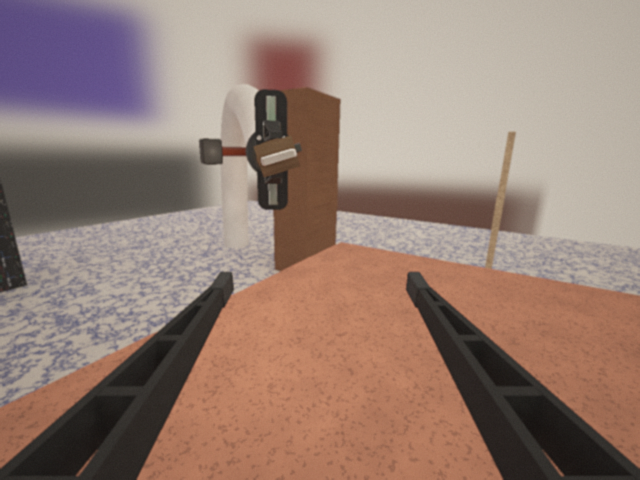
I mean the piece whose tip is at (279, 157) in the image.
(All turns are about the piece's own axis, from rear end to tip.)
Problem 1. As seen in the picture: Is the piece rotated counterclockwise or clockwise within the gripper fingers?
counterclockwise

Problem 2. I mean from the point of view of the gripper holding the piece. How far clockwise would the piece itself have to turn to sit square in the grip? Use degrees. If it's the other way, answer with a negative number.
-17

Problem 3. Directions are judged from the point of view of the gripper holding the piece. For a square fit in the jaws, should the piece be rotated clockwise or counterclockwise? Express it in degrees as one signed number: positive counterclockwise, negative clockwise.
17

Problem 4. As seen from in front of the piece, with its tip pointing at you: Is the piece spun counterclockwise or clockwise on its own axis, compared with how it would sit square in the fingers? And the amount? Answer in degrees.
17° counterclockwise

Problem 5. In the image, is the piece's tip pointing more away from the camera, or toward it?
toward
